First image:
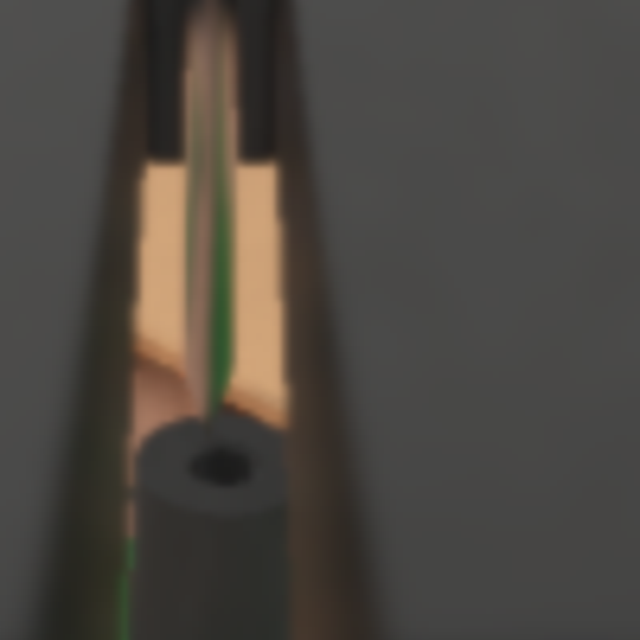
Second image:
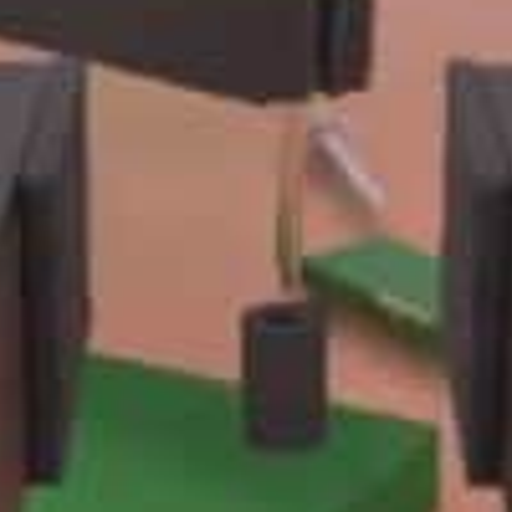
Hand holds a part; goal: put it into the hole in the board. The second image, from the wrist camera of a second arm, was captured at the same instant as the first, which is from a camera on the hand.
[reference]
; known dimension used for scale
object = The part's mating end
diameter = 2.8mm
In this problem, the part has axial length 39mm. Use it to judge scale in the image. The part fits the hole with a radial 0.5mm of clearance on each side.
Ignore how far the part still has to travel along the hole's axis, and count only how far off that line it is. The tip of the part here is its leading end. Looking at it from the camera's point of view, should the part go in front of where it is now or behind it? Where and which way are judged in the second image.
front
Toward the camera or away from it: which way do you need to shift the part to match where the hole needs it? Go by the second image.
Toward
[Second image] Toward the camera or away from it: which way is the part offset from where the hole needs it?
Away
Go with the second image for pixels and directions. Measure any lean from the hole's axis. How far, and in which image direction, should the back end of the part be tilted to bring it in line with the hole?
3° to the left
